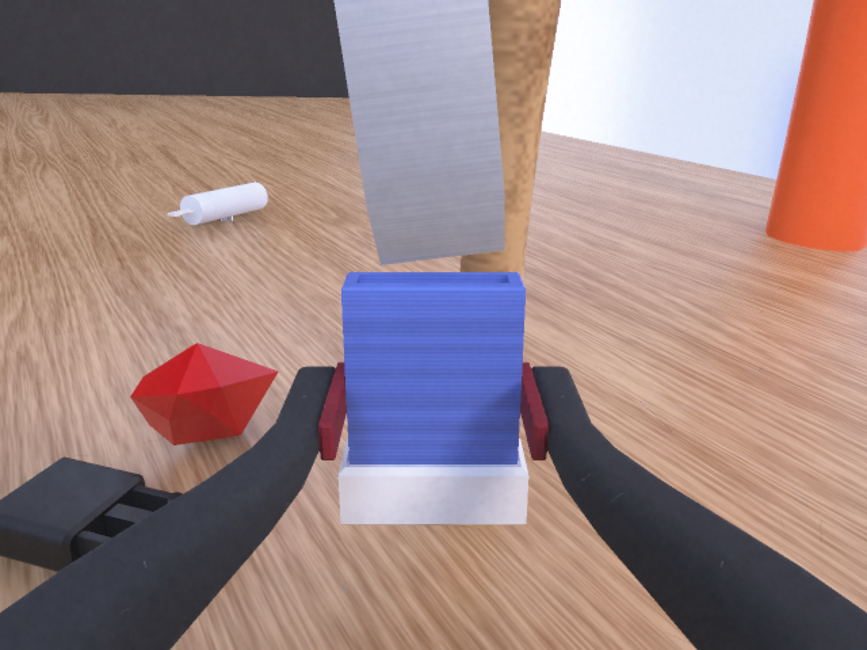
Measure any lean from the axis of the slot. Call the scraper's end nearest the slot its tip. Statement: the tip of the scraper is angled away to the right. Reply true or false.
true

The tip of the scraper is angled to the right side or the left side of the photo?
It is angled to the right side.

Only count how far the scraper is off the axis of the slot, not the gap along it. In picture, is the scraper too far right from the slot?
Yes

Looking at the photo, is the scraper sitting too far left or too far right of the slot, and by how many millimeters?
Too far right, 1.2 mm
